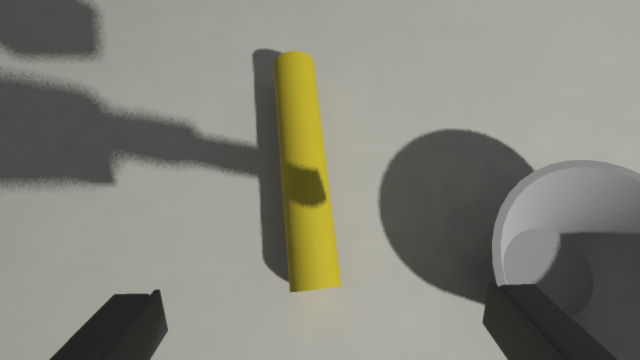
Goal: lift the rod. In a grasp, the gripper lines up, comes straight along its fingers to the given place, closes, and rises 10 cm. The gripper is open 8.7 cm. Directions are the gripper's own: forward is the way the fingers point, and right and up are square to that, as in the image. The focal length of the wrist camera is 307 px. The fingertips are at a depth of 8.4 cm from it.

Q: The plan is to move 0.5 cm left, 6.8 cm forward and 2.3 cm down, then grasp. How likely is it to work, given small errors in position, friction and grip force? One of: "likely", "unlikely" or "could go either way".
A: likely

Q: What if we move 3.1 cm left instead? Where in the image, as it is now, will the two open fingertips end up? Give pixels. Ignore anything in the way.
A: (53, 312) and (372, 304)
